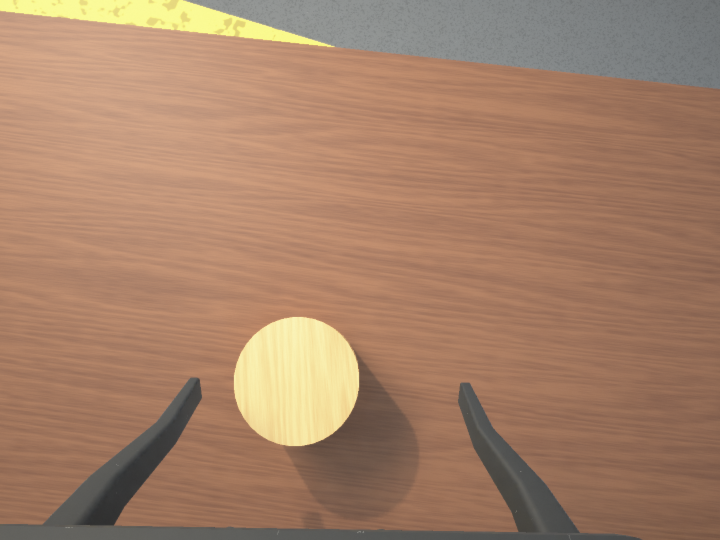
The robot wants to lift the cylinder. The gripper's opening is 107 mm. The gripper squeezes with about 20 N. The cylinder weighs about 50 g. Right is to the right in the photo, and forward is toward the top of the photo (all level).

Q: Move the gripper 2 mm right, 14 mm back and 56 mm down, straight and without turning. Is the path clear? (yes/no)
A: no

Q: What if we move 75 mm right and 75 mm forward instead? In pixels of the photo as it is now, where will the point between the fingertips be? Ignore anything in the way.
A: [500, 216]

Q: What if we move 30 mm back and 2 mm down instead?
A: [329, 467]
